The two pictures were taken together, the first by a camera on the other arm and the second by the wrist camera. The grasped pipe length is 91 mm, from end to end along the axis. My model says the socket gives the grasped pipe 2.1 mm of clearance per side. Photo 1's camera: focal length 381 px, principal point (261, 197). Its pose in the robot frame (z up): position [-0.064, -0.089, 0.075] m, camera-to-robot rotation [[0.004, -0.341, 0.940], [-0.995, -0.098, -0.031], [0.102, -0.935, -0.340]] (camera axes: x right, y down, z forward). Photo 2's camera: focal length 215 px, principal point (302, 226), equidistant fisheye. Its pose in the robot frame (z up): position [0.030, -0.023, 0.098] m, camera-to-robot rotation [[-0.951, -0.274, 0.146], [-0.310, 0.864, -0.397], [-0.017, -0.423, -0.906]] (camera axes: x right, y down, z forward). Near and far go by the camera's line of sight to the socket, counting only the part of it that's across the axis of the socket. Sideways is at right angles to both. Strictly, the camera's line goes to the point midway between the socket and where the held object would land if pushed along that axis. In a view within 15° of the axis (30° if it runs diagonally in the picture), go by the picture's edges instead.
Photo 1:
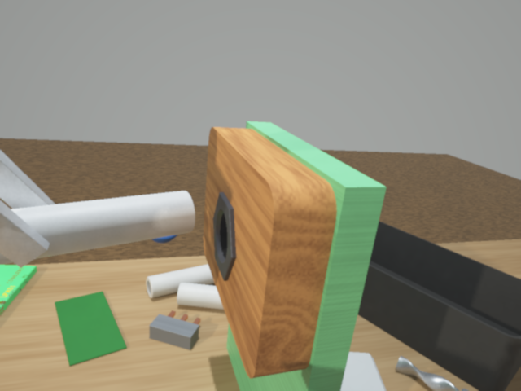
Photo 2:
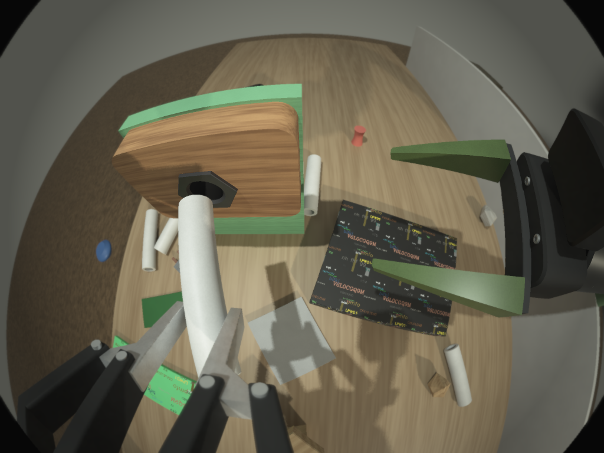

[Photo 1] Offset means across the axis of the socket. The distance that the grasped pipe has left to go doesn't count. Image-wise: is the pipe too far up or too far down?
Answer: Too far up
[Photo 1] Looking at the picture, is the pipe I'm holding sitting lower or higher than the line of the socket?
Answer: higher
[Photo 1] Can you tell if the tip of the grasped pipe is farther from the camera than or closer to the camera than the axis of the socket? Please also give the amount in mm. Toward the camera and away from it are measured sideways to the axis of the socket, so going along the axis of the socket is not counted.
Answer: closer, 12 mm
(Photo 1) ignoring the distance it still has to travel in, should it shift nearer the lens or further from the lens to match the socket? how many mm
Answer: further from the lens, 12 mm
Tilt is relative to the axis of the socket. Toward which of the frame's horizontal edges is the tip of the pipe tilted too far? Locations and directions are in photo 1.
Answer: Toward the top edge
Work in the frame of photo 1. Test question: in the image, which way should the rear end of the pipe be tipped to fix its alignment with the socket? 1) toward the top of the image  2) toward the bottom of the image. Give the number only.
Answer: 1
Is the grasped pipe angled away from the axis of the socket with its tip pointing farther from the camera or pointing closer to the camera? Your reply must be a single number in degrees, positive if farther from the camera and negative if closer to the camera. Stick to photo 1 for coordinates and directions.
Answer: +14.1
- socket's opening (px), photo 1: (221, 235)
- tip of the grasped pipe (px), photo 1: (186, 211)
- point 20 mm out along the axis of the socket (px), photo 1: (183, 237)
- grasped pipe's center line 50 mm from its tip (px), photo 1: (73, 227)
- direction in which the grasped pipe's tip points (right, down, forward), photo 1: [0.83, -0.11, 0.54]
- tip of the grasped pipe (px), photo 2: (195, 205)
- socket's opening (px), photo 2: (205, 193)
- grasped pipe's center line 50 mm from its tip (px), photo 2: (202, 292)
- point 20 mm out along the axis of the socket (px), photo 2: (199, 219)
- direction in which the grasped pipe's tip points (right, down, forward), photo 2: [-0.27, -0.87, 0.41]
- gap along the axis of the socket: 20 mm
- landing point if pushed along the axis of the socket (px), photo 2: (203, 178)
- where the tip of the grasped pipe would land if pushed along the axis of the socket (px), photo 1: (225, 210)
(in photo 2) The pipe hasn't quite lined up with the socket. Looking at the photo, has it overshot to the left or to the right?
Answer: It has overshot to the left.
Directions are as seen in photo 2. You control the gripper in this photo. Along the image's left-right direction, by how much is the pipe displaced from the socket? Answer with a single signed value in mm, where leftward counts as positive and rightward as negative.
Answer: +4 mm
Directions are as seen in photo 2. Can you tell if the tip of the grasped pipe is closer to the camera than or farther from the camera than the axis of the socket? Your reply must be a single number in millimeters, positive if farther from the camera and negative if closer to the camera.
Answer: -17
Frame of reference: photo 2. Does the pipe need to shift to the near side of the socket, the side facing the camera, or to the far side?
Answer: far
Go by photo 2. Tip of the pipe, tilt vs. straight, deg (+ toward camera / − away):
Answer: -8.2°
